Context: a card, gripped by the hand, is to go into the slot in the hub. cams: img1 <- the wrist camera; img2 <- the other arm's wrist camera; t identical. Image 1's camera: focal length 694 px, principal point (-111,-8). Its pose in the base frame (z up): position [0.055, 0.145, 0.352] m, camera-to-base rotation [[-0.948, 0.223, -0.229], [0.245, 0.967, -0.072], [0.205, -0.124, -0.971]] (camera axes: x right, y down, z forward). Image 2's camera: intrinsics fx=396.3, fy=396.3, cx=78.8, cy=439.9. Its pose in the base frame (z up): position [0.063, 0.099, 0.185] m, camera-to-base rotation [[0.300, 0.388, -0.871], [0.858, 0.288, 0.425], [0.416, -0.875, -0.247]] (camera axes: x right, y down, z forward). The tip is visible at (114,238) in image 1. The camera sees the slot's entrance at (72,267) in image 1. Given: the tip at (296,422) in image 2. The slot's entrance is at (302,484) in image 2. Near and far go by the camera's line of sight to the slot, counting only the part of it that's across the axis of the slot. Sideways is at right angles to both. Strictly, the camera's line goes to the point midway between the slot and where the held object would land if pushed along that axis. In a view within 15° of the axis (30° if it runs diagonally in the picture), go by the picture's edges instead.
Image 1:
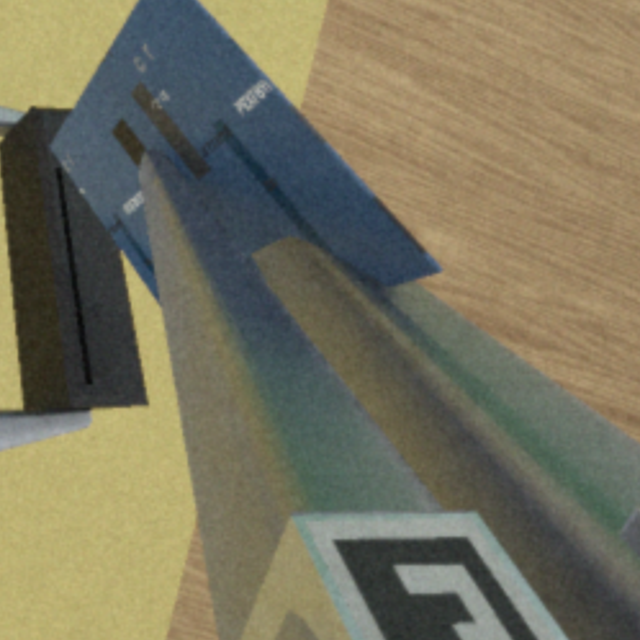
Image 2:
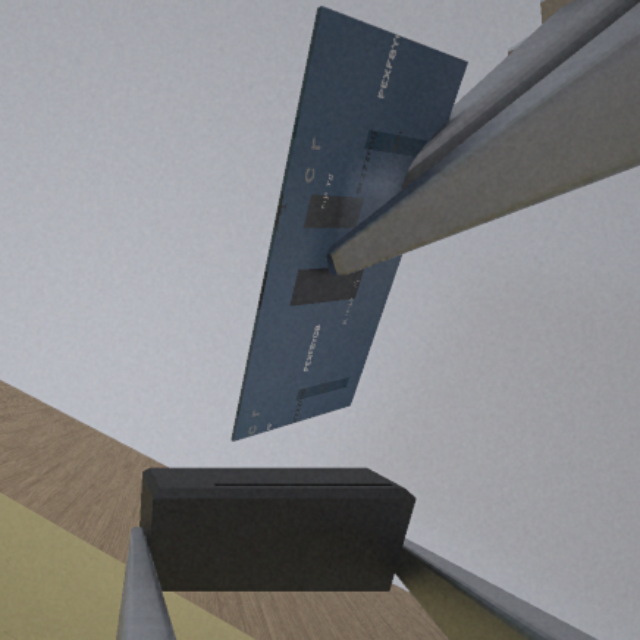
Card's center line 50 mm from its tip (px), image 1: (190,175)
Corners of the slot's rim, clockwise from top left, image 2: (215,483), (387,483), (391,485), (216,485)
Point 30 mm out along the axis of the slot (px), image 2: (320,388)
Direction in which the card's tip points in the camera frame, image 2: [0.00, 0.89, 0.46]
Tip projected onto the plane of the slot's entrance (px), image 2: (286,480)
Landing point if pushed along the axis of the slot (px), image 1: (82,254)
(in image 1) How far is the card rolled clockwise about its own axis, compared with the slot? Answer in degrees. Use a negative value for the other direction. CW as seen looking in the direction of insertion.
-28
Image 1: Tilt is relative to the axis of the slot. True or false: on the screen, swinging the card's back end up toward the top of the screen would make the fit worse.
True
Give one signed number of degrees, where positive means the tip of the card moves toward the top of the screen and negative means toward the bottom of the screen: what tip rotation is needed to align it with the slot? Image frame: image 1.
4
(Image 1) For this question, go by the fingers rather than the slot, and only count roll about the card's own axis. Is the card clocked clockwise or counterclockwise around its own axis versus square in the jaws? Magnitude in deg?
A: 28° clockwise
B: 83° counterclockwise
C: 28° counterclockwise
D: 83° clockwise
C
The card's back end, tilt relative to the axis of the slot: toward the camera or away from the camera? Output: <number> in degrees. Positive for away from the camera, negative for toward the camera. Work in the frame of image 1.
-9
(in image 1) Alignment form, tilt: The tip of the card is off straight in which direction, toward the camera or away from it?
The tip is off straight by 9° away from the camera.
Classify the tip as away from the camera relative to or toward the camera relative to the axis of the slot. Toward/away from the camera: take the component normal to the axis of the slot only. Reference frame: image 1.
Away
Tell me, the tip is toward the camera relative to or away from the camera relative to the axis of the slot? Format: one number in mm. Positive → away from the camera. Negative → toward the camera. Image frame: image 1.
4.6
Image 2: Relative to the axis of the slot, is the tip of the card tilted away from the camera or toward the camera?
Away
